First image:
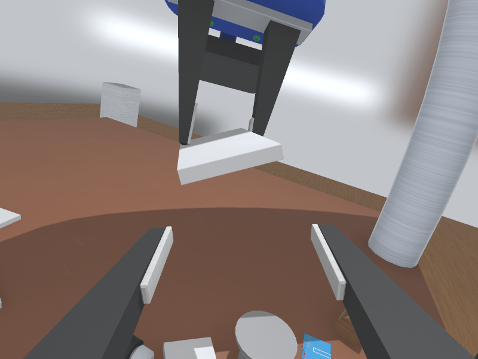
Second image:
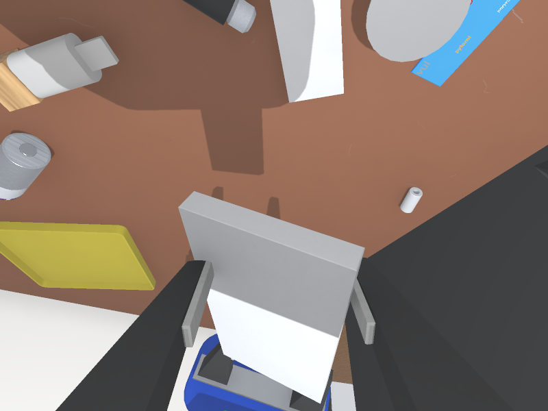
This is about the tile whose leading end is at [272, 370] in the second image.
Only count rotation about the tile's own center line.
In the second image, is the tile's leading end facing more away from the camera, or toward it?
away
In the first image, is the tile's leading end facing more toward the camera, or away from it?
toward
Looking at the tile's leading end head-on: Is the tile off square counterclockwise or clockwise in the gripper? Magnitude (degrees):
26 degrees counterclockwise
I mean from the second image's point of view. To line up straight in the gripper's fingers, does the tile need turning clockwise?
no
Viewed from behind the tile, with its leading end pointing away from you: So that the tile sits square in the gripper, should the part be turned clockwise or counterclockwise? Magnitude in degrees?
26 degrees counterclockwise
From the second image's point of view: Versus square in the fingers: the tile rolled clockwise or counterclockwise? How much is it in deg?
26 degrees clockwise
